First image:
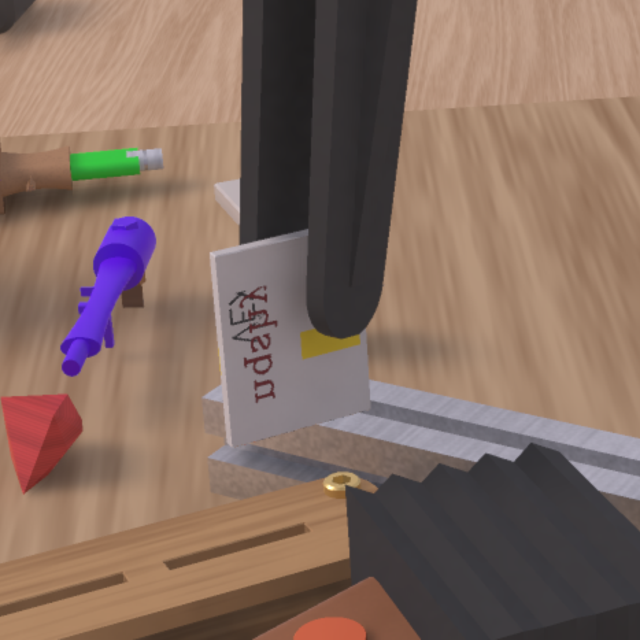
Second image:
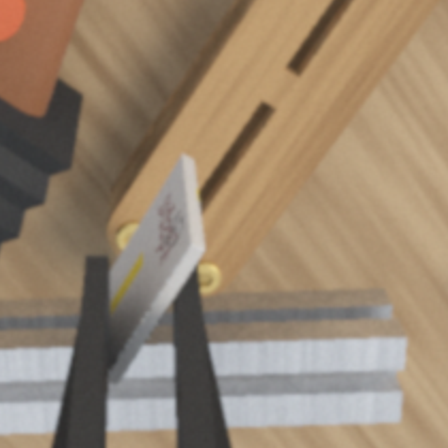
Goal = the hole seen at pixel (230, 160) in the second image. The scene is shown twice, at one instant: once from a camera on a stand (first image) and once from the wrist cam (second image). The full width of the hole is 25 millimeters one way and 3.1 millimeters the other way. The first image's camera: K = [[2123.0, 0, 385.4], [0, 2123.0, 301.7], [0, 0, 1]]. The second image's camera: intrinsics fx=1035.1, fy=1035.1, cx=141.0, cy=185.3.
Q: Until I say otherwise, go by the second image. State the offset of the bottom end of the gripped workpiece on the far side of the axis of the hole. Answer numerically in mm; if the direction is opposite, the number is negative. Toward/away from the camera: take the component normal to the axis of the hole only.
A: -2.4
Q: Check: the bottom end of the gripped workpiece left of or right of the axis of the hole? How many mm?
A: Left, 14.8 mm
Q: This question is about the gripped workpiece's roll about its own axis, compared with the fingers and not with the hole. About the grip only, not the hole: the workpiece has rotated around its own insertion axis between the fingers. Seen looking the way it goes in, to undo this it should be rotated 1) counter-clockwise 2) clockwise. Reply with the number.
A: 1
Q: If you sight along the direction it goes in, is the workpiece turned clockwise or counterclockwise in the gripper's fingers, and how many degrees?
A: Clockwise, 29 degrees
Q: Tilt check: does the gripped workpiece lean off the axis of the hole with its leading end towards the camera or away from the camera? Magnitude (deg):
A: 0°
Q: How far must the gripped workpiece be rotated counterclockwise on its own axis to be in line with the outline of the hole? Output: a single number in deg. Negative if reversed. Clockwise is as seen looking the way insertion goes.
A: -3
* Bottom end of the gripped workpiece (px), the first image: x=299, y=426
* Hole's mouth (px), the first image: x=238, y=545
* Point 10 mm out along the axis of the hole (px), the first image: x=233, y=492
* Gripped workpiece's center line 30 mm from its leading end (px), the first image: x=286, y=249
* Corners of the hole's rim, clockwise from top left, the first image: x=163, y=560, x=304, y=522, x=311, y=530, x=170, y=569
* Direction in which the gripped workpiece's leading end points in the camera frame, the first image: [0.05, 0.92, 0.40]
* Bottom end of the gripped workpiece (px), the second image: x=151, y=216
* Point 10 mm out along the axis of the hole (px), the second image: x=235, y=181
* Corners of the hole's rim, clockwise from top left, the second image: x=261, y=101, x=276, y=109, x=200, y=216, x=187, y=208
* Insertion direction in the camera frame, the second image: [0.00, -0.39, 0.92]
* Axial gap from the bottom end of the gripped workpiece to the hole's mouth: 25.8 mm
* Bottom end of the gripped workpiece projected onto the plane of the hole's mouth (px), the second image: x=149, y=157
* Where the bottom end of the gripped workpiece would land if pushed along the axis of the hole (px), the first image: x=310, y=569
